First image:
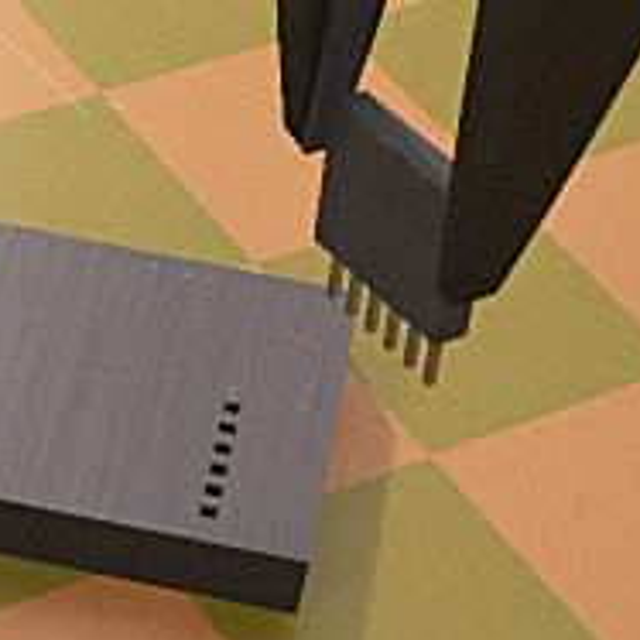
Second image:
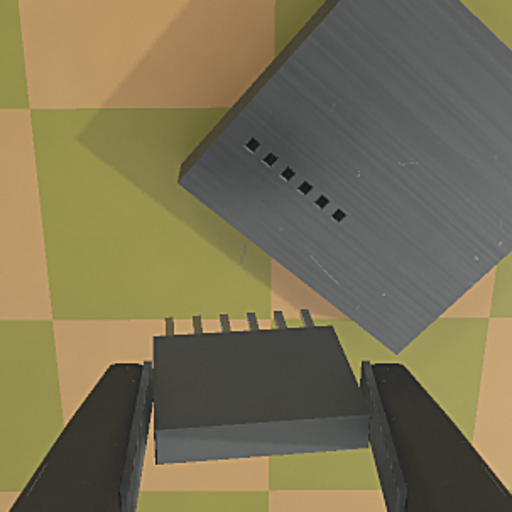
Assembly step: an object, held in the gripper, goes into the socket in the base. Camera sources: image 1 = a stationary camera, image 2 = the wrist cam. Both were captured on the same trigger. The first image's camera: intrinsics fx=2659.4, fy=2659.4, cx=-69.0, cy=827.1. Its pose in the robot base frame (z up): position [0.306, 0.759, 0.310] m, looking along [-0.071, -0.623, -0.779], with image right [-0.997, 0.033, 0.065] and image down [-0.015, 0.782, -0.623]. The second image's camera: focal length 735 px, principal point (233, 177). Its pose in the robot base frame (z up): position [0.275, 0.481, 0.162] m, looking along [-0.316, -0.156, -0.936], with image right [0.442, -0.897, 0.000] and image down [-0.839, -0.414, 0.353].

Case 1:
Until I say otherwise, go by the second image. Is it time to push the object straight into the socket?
Not yet. Tilt the object's back end 6° to the left, pivoting on its leading end. Twist it 41° clockwise, as seen from its back end. Shift the object 14.7 mm to the right and 13.9 mm nearer to the camera. Then guide it straight in.
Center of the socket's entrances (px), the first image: (220, 458)
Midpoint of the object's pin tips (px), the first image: (380, 339)
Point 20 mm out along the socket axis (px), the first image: (239, 365)
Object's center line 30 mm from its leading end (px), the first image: (407, 168)
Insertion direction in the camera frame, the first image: [-0.07, 0.62, 0.78]
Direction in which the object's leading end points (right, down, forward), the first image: [-0.01, 0.70, 0.72]
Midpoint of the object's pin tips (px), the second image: (237, 316)
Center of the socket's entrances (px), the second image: (296, 181)
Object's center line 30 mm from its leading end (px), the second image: (260, 422)
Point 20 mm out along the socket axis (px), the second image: (304, 218)
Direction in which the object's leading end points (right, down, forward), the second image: [-0.11, -0.35, 0.93]
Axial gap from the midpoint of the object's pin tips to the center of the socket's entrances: 30.4 mm
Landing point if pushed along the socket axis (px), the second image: (236, 245)
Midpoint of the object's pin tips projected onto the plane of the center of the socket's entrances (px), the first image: (343, 482)

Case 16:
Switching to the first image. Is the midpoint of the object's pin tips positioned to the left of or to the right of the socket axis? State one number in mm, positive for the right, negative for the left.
20.2

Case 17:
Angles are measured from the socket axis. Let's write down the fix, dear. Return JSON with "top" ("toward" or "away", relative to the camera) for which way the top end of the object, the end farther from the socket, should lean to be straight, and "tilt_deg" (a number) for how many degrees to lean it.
{"top": "toward", "tilt_deg": 5}

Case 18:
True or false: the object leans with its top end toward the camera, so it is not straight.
False
